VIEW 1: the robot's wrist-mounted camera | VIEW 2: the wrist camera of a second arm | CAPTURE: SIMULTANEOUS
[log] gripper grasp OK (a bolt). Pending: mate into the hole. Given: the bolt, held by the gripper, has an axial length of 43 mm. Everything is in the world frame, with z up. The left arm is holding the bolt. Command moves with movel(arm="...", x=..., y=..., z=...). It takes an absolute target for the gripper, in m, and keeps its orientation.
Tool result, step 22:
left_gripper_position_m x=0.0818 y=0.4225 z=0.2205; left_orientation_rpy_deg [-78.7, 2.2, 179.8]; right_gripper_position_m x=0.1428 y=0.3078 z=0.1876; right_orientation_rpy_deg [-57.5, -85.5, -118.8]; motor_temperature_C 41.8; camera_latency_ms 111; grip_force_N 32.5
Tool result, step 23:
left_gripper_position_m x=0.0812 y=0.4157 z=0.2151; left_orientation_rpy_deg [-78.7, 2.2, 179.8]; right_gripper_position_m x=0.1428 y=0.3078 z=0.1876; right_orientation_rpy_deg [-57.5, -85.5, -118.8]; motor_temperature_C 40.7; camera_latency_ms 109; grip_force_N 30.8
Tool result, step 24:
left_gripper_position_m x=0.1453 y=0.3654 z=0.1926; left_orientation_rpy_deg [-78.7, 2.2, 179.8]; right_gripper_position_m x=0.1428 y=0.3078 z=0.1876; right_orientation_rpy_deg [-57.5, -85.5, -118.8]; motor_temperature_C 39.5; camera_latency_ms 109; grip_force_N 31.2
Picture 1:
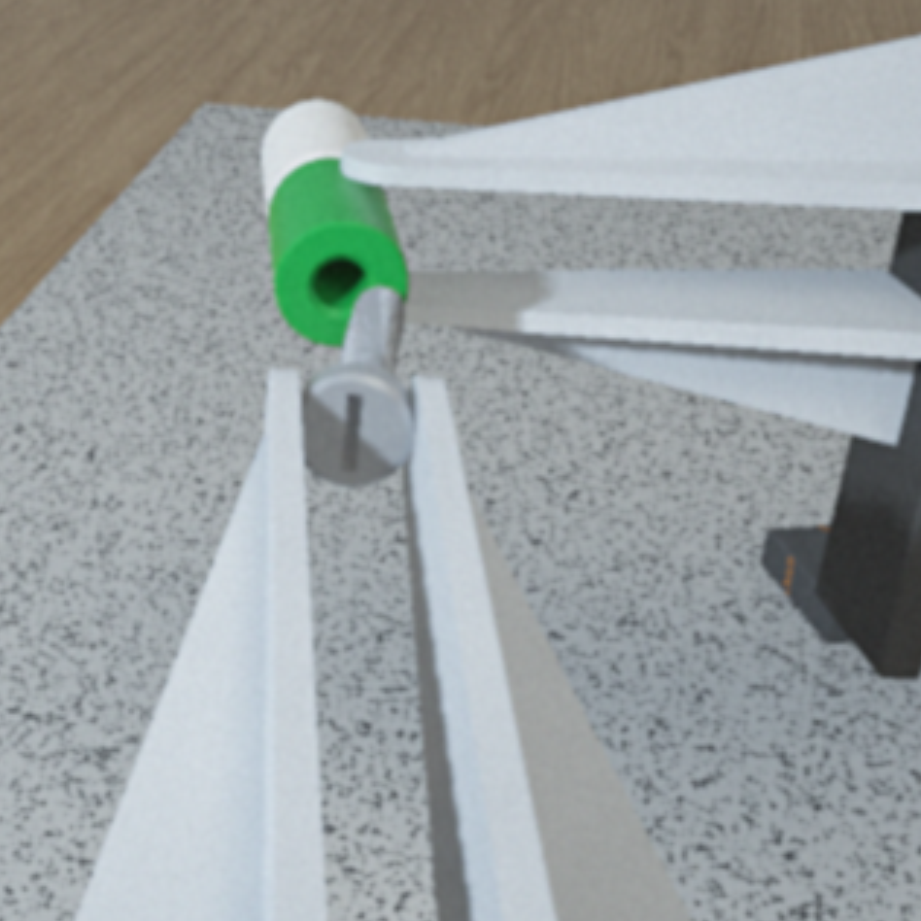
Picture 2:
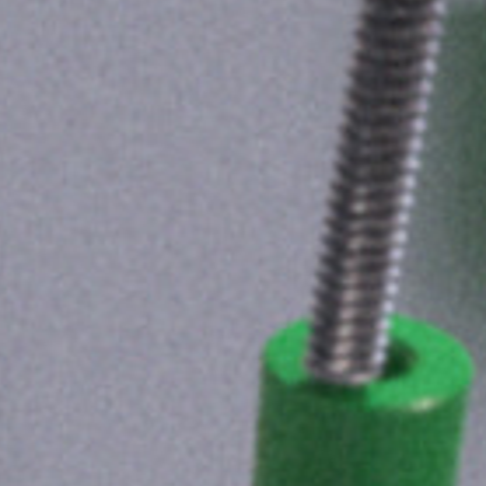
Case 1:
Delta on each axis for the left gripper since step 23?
x=0.0641 y=-0.0503 z=-0.0225

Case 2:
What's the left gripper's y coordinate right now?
0.3654 m
